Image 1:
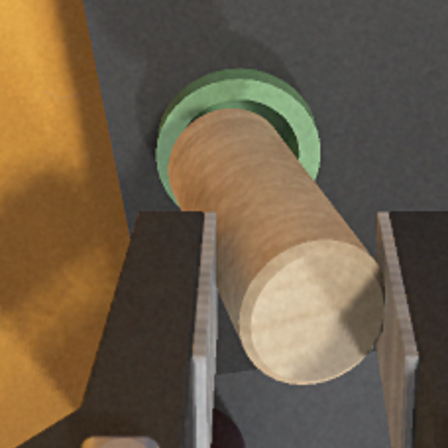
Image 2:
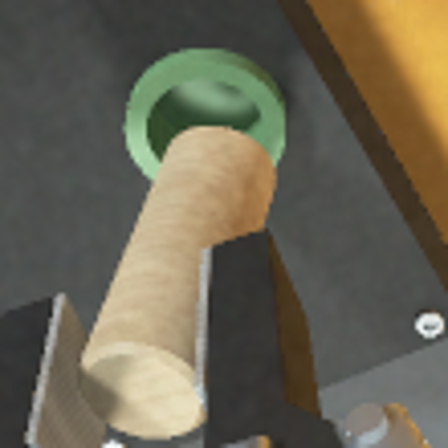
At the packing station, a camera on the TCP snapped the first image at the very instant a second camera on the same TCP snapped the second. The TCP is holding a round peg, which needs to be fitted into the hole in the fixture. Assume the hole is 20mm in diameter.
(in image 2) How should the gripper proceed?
Swing the round peg's rear end 9° right and 9° toward the camera, pivoting on its tip. Shift the round peg 3 mm left and 1 mm toward the camera. Then slide it straight in.
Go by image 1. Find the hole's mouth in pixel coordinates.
[238, 155]
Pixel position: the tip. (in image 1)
[225, 162]
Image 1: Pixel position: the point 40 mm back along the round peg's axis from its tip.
[298, 284]
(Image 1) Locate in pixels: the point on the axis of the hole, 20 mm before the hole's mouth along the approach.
[242, 216]
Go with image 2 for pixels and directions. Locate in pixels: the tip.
[221, 166]
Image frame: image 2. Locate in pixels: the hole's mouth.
[205, 131]
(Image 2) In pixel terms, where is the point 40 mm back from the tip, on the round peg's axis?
[156, 351]
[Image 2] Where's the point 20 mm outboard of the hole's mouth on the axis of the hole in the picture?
[196, 198]
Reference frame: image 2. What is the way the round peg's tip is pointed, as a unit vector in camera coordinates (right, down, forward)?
[0.16, -0.55, 0.82]
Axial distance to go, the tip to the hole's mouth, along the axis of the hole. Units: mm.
8 mm
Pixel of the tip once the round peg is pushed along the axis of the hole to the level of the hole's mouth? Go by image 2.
[224, 141]
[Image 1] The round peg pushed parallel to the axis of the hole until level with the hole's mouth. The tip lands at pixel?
[224, 140]
